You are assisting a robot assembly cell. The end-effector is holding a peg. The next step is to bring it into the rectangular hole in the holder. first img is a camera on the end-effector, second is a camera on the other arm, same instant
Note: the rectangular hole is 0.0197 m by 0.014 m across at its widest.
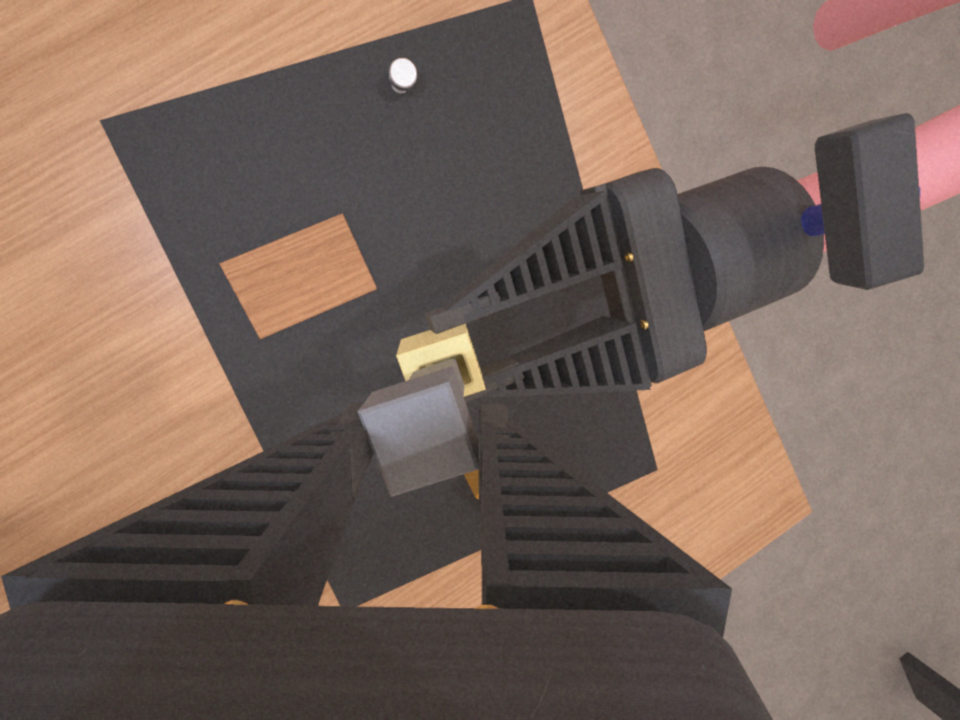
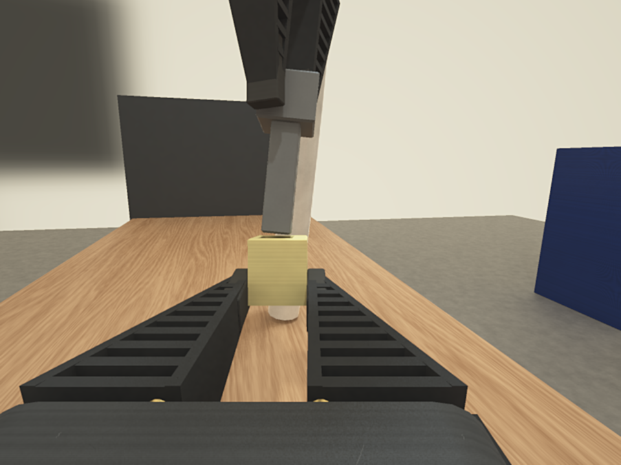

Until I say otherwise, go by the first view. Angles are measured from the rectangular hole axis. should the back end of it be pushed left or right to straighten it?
right
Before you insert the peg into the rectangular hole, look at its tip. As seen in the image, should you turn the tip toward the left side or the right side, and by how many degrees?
The left side, 4 degrees
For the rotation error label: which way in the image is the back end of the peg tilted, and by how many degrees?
Left, 4°
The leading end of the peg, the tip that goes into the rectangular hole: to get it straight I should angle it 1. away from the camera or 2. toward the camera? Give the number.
2
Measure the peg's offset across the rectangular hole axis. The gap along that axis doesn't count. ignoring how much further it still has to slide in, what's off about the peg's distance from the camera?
it's too far
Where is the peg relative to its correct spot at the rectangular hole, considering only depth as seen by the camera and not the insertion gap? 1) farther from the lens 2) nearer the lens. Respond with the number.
1
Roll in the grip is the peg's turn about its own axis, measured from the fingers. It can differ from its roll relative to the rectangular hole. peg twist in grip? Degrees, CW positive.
-20°
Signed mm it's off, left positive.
2.9 mm
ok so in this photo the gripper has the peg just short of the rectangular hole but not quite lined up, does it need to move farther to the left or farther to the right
farther to the right
